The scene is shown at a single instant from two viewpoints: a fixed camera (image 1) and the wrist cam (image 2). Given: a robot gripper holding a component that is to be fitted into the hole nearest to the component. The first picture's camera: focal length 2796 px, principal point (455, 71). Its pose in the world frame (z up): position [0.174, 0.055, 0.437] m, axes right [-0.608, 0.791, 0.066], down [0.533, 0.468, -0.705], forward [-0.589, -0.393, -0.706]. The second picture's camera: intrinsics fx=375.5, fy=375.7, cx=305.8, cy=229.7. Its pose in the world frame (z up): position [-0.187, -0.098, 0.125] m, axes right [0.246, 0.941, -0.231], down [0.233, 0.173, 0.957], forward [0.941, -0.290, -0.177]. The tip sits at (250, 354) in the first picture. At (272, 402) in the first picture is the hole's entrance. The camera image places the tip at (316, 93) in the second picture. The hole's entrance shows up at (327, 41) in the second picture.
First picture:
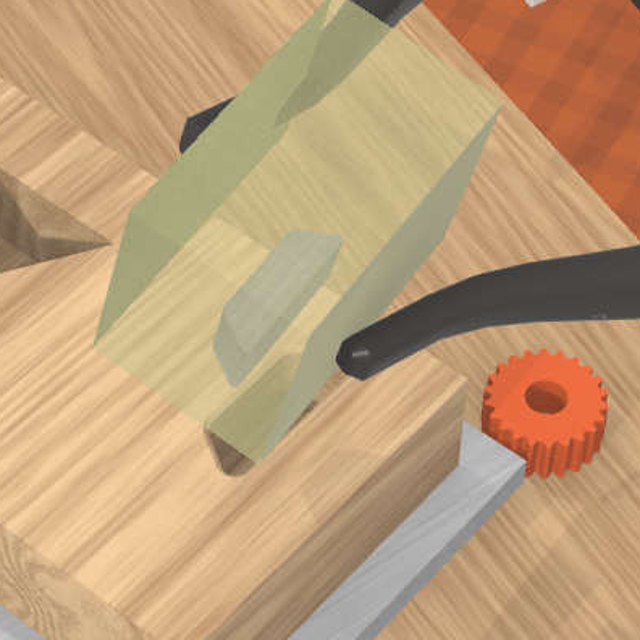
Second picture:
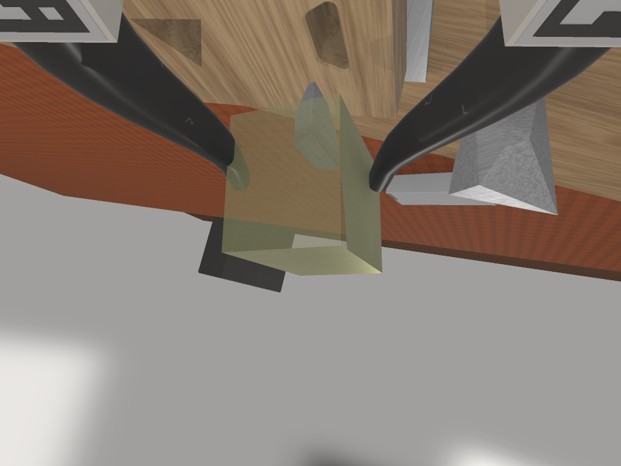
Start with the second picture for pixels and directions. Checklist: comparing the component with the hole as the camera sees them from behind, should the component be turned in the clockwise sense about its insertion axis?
Yes

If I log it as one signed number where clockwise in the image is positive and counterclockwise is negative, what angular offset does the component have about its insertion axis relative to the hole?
-7°

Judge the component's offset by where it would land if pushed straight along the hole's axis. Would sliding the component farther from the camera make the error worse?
Yes

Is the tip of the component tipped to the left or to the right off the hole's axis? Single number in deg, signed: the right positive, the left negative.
-12

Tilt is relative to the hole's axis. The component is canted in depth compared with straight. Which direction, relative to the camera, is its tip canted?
Away from the camera

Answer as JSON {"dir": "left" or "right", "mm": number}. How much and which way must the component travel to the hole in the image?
{"dir": "left", "mm": 1.0}

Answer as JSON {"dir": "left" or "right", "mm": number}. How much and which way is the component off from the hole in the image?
{"dir": "right", "mm": 1.0}

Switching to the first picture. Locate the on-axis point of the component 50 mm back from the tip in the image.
(306, 200)

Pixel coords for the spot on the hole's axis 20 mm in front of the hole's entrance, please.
(274, 332)

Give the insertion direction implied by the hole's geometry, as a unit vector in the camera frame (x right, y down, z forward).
[-0.07, 0.71, 0.71]

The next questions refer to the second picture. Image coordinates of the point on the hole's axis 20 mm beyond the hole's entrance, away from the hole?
(314, 90)

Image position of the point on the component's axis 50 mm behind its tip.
(315, 225)

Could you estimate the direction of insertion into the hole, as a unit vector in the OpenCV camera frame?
[0.23, -0.96, 0.18]

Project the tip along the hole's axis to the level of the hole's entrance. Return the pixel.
(327, 51)

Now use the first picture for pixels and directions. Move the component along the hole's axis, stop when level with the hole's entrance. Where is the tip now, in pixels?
(249, 417)
